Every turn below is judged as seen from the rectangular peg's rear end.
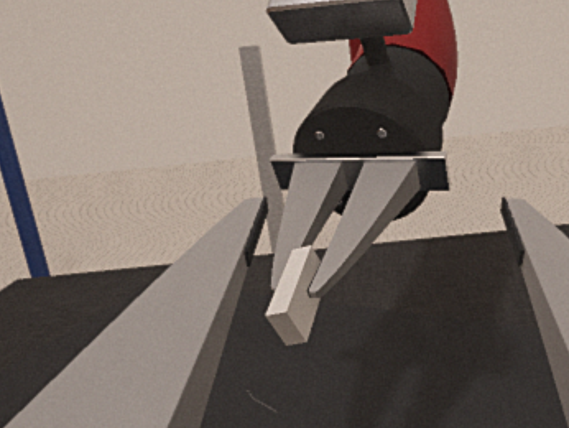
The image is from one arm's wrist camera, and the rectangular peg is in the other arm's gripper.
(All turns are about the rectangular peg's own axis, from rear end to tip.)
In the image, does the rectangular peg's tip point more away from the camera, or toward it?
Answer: Toward

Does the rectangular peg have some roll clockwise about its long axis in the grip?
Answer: Yes
